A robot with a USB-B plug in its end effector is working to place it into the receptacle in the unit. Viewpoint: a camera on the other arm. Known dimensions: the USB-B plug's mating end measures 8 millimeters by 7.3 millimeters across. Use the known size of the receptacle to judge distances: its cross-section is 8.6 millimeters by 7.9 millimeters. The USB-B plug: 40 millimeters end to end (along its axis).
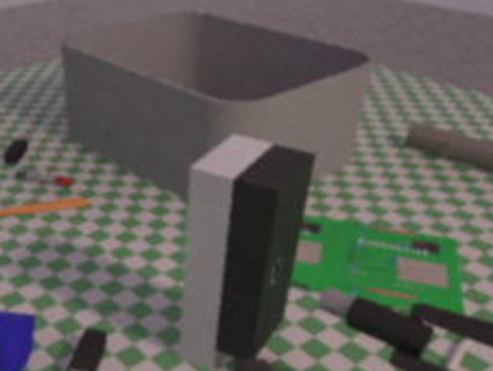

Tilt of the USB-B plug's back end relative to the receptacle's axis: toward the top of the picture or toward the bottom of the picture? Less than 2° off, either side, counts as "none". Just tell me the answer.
down
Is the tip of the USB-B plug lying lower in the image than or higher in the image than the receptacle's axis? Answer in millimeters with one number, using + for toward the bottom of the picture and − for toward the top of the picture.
3.8
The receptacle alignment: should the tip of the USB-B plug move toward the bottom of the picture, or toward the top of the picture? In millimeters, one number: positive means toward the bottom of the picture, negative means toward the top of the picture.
-3.8
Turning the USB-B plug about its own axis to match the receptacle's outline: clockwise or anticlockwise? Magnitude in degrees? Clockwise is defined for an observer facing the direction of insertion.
Hard to tell from this view: probably between 69° clockwise and 19° clockwise. A closer look or another angle would help.
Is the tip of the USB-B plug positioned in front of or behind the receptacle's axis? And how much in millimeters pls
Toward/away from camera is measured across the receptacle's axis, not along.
Unclear from this view: probably between 12.0 mm in front and 3.0 mm behind. I'd look again from closer, or from another side.
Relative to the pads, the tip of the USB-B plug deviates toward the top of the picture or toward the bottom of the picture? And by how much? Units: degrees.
2° up
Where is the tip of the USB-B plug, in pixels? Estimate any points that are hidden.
(323, 298)
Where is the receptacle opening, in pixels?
(275, 272)
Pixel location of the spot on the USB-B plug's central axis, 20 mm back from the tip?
(372, 319)
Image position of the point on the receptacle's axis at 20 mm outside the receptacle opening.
(323, 288)
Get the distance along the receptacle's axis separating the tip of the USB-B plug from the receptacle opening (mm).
21.4
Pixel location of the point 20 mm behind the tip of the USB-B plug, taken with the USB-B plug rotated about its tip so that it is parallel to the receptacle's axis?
(374, 316)
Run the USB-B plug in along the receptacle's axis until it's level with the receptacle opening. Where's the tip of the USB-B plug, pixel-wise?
(272, 280)
